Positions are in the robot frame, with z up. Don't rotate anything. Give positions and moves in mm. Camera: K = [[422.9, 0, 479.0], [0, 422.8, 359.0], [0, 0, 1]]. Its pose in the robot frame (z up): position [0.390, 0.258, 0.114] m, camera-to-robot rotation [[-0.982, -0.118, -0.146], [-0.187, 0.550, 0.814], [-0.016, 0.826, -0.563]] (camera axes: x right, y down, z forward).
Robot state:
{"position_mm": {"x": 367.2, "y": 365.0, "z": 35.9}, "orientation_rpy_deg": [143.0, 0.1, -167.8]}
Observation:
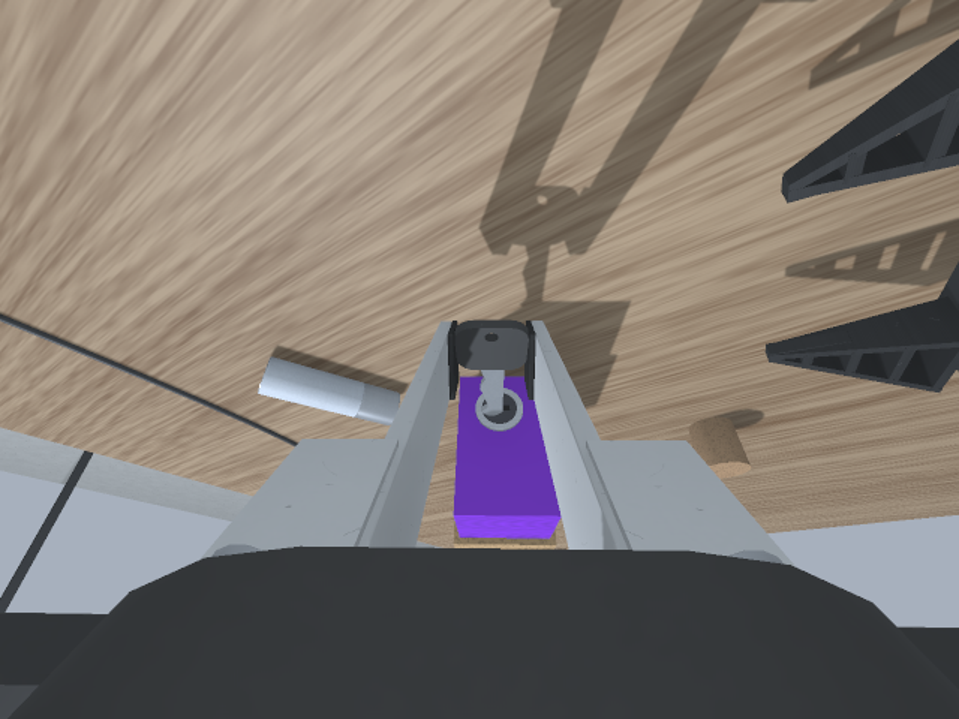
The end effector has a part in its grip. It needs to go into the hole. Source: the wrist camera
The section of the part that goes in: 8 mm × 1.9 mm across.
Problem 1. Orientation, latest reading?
[143.0, 0.1, -167.8]
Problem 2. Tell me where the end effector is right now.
{"x": 367.2, "y": 365.0, "z": 35.9}
